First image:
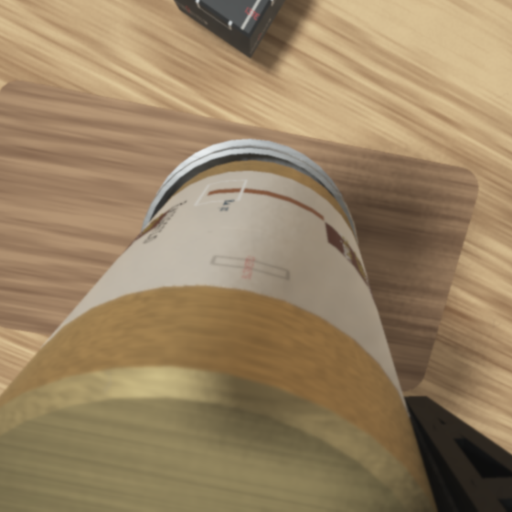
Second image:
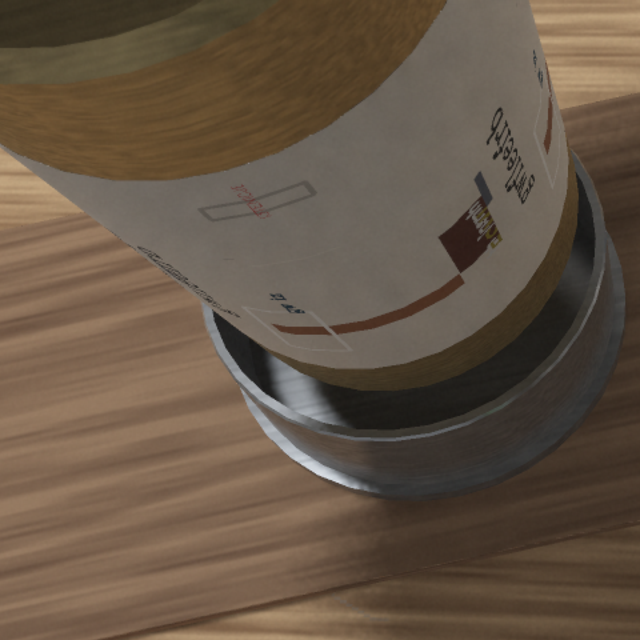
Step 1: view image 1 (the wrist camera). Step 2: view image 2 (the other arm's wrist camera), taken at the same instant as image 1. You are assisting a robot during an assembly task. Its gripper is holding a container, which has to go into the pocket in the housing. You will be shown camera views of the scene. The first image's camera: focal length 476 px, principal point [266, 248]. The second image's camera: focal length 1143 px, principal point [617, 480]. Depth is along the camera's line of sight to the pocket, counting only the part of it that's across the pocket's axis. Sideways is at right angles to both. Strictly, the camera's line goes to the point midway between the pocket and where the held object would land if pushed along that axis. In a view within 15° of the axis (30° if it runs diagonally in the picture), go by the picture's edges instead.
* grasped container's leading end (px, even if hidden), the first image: [254, 259]
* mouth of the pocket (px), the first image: [249, 259]
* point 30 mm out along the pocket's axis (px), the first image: [248, 289]
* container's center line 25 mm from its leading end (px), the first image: [246, 298]
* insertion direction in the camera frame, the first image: [-0.03, -0.24, 0.97]
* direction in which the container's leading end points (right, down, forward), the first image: [0.06, -0.39, 0.92]
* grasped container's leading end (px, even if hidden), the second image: [396, 215]
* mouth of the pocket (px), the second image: [400, 251]
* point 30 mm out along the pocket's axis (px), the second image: [351, 140]
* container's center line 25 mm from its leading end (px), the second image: [348, 144]
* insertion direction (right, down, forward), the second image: [0.07, 0.36, 0.93]
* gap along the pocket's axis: 7.1 mm
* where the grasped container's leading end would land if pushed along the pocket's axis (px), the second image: [406, 238]
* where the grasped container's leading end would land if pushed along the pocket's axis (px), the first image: [254, 253]

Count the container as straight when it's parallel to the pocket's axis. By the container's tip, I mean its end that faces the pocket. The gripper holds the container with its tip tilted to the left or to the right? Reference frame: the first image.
The tip is tilted to the right.

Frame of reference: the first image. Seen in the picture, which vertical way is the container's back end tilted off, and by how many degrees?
Down, 9°

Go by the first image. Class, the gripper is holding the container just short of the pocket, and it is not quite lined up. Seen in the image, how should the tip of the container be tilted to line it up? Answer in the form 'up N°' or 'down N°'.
down 9°

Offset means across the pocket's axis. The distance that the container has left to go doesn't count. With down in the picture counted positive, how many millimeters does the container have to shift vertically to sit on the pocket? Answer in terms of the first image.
1.9 mm

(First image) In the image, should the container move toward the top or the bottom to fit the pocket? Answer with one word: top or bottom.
bottom
